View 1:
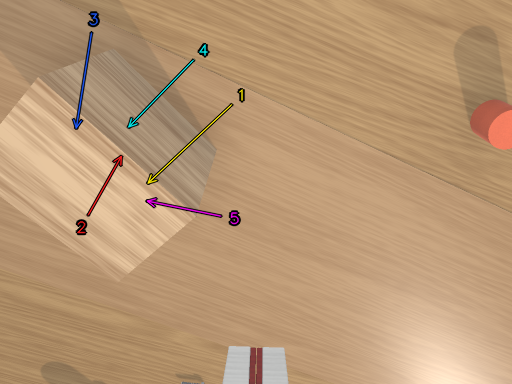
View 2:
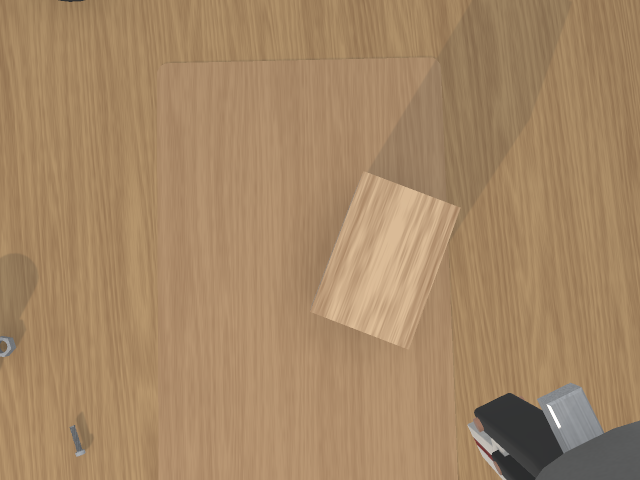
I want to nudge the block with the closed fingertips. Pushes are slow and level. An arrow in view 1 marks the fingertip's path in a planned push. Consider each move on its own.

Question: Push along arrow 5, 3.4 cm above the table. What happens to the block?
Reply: It slides, and turns clockwise by about 30° (seen from above).

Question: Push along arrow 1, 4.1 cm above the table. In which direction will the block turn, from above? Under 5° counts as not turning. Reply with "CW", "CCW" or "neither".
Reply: CW

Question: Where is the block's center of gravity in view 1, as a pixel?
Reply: (115, 157)
